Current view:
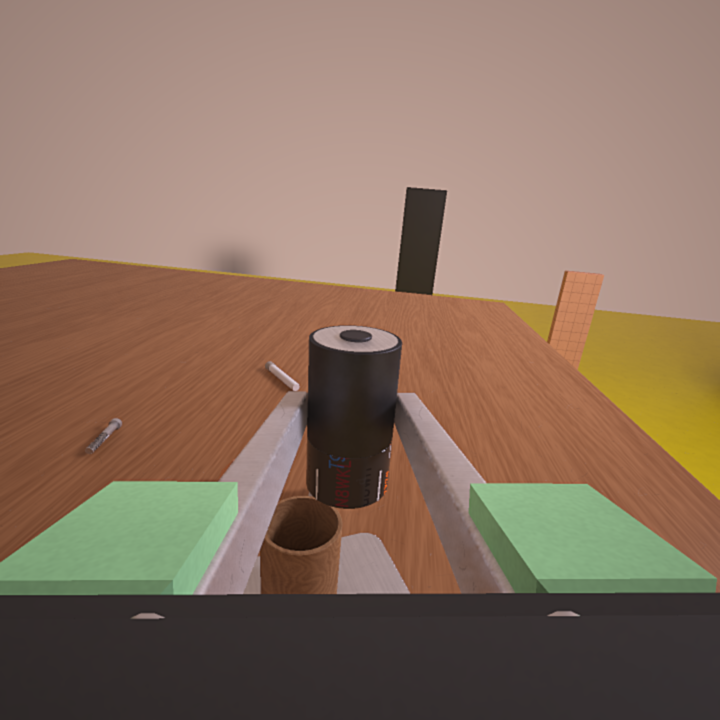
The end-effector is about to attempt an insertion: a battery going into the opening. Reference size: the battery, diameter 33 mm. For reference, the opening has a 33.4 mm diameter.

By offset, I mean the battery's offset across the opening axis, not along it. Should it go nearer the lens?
No

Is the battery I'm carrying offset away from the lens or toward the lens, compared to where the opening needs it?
It's offset toward the lens.

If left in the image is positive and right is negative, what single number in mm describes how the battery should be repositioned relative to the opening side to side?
+18 mm

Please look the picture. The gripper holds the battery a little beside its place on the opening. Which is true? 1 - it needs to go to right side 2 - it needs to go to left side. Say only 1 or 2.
2

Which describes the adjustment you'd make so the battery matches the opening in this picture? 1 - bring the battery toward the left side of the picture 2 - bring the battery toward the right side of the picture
1
